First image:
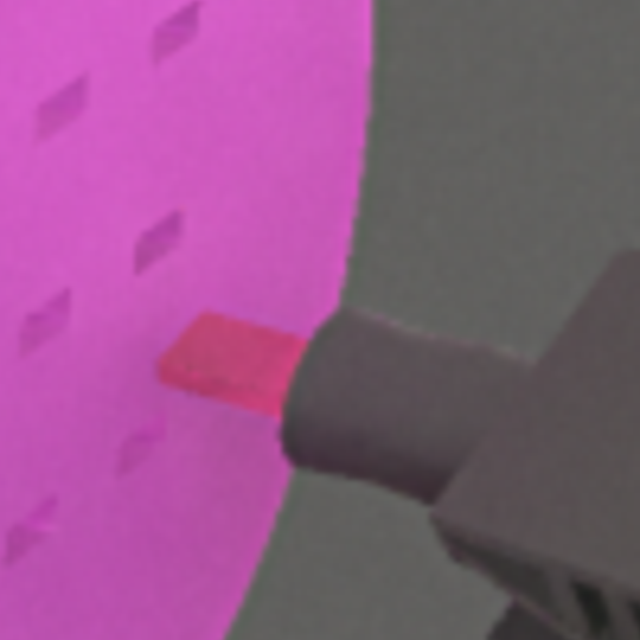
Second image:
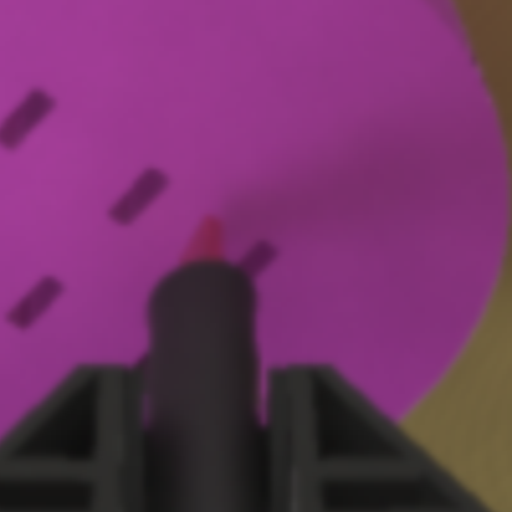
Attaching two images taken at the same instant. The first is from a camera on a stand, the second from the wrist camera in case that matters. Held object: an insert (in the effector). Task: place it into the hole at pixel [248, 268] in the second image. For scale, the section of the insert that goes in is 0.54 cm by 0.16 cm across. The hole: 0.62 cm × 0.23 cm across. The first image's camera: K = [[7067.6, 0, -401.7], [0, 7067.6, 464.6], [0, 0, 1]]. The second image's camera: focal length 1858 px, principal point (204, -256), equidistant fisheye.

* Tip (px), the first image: (180, 346)
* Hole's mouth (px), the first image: (142, 444)
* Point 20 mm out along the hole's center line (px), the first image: (481, 529)
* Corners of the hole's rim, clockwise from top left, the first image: (120, 442), (168, 405), (164, 445), (117, 482)
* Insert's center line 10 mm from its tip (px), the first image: (343, 392)
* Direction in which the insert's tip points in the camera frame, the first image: [-0.83, -0.26, 0.49]
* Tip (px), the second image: (200, 239)
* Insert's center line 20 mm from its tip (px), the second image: (203, 401)
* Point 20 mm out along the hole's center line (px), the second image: (268, 418)
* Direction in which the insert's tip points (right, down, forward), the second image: [-0.01, -0.38, 0.92]
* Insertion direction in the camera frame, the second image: [-0.06, -0.33, 0.94]
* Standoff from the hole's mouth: 1.5 mm
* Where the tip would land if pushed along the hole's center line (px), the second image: (199, 228)
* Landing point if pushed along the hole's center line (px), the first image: (155, 340)

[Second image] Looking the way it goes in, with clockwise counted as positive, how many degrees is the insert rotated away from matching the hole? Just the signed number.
-15

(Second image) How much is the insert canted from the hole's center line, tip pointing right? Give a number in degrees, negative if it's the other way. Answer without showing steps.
3

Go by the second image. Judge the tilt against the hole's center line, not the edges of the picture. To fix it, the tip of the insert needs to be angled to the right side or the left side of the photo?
It needs to be angled to the left side.

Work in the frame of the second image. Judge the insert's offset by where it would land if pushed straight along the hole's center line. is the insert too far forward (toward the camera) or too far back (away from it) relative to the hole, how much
too far forward, 4.7 mm

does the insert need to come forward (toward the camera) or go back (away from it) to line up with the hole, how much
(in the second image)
back, 4.7 mm

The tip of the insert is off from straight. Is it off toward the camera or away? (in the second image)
toward

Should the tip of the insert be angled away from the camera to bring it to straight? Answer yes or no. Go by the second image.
yes

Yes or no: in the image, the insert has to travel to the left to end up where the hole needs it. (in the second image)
No

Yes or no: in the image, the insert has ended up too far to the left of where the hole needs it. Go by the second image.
Yes
